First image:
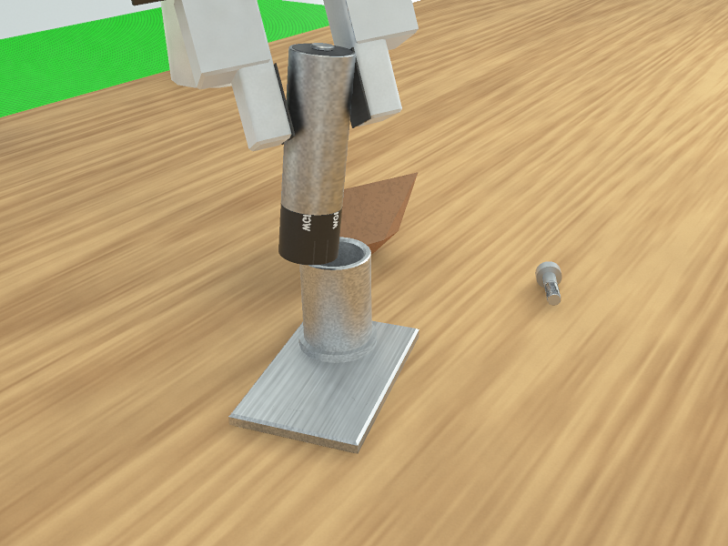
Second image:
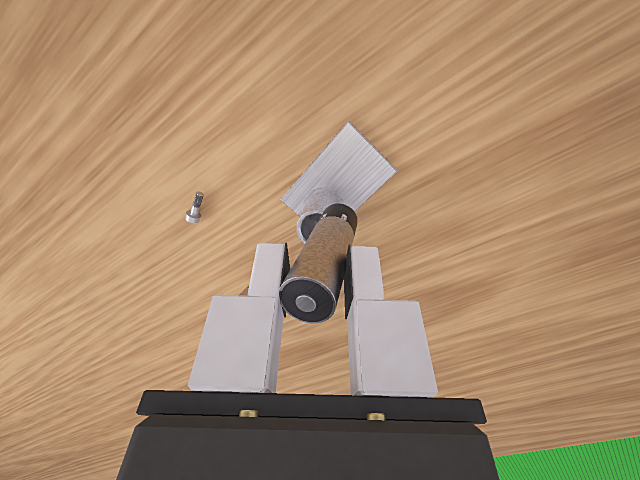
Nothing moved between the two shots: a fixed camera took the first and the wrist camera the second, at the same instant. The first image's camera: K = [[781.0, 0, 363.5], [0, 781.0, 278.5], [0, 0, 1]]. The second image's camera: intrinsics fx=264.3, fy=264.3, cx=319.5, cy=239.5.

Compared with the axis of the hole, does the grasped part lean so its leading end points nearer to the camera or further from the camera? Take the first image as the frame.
nearer

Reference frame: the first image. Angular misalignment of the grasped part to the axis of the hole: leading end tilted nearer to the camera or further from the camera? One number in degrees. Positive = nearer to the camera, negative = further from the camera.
3

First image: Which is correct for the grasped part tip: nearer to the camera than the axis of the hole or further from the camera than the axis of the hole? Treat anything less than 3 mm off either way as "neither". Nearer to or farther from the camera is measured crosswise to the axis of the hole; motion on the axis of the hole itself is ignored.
nearer

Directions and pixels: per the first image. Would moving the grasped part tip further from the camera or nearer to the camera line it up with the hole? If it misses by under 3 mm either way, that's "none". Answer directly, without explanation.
further

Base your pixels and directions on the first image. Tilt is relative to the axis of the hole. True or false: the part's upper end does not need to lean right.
true

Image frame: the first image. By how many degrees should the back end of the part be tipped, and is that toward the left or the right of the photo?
6°, toward the left.

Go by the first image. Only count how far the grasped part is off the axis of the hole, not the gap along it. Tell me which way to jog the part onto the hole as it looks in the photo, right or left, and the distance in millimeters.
Right, 9.6 millimeters

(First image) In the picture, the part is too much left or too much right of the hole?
Too much left

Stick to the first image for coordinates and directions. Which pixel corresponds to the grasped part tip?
[308, 253]

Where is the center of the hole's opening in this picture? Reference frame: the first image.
[335, 252]

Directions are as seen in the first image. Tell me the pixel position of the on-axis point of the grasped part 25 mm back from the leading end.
[313, 185]

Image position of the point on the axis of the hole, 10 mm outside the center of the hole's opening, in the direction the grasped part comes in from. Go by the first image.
[334, 227]

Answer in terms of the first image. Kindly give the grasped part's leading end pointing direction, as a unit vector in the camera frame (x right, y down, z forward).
[-0.09, 0.90, 0.43]

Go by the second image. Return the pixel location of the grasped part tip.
[339, 220]

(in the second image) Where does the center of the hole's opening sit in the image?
[317, 230]

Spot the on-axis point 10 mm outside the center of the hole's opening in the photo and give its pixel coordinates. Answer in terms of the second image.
[315, 237]

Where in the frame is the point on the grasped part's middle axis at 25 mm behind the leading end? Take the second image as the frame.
[331, 241]

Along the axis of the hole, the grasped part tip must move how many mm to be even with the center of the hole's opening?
7.2 mm

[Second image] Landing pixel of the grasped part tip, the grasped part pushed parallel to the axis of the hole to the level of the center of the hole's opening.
[340, 215]

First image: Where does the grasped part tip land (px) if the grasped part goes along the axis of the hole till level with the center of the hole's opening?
[309, 271]

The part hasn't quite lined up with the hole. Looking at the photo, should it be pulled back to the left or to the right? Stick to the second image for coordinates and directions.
It should be pulled back to the left.

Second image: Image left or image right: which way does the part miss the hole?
Image right
